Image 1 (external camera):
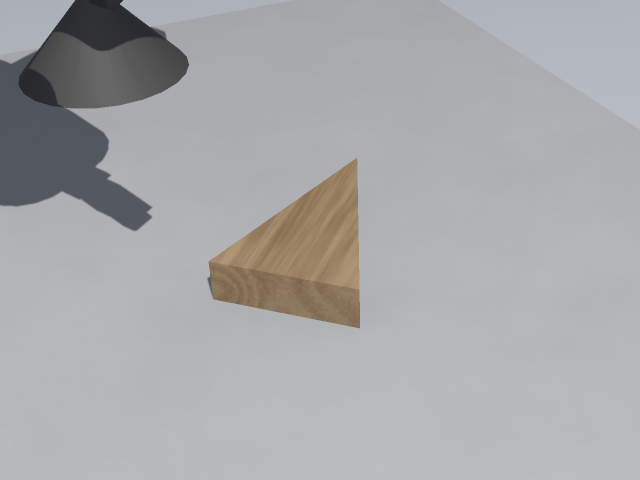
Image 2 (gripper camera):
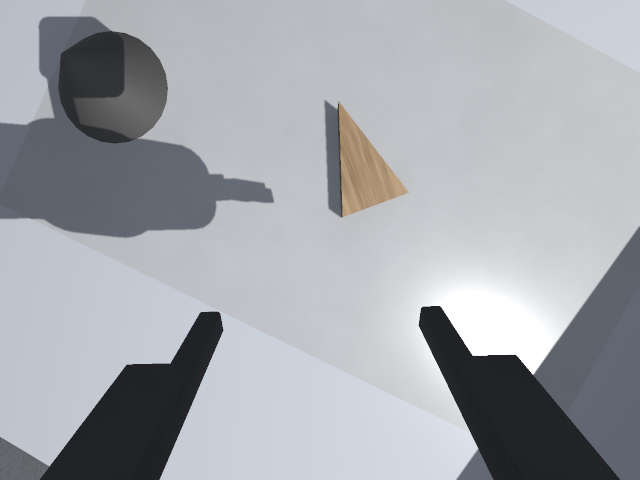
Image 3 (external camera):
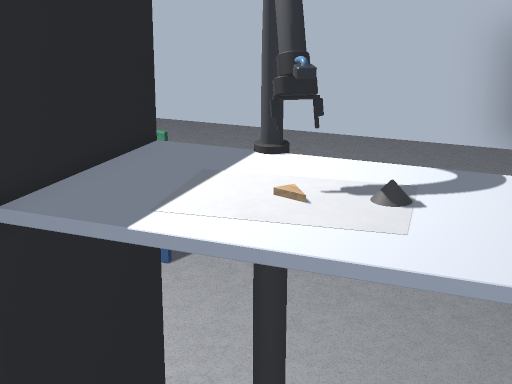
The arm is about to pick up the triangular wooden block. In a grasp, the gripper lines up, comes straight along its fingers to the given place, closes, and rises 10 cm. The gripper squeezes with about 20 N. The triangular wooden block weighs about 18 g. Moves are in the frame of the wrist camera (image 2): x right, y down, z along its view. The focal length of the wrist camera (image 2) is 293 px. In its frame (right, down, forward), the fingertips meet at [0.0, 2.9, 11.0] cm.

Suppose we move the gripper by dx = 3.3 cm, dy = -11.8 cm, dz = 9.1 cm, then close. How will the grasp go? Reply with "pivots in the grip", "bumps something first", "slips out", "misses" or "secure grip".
misses
